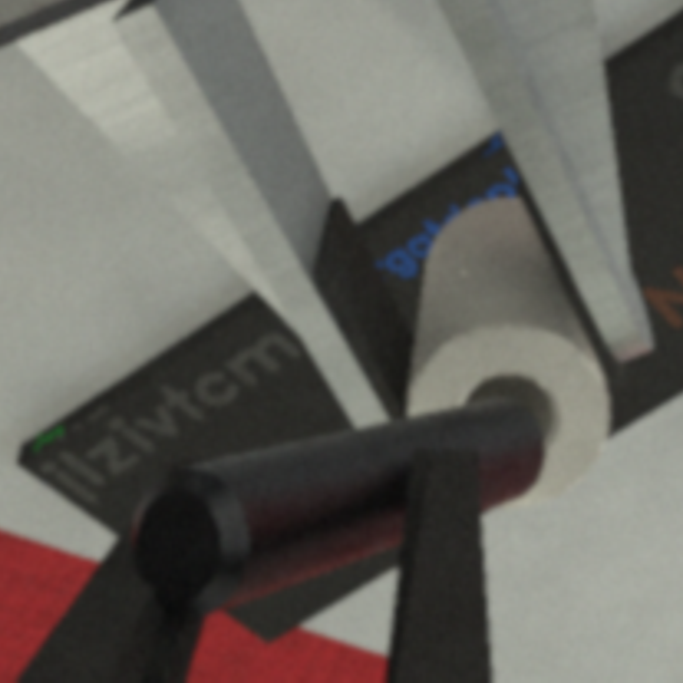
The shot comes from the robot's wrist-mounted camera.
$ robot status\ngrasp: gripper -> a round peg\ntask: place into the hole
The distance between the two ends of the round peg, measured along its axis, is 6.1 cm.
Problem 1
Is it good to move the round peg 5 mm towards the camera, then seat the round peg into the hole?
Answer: No. That move goes the wrong way. Swing the round peg's tail end 25° right and 25° away from the camera, pivoting on its tip. Move the round peg 5 mm away from the camera. Then push it straight in.

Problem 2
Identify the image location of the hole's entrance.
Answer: (507, 419)

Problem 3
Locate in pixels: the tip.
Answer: (505, 447)

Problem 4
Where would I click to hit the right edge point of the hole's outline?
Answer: (553, 419)

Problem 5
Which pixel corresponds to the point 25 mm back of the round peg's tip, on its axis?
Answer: (400, 479)

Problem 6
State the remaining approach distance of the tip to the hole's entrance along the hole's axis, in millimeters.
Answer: 14 mm

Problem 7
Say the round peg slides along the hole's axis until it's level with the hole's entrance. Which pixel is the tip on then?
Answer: (507, 383)

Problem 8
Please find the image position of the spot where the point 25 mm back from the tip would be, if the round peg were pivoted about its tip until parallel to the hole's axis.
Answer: (502, 592)

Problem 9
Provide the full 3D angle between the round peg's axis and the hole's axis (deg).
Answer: 34
